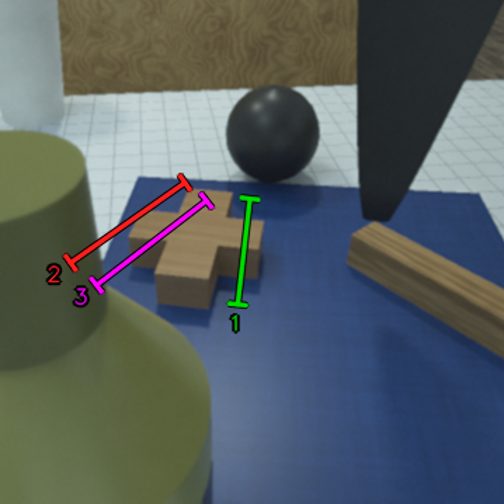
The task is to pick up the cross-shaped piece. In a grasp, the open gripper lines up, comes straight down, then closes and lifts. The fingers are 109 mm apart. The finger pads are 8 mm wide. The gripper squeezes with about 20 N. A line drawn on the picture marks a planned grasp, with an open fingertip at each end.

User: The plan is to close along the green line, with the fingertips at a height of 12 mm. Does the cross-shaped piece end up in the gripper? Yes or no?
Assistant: Yes
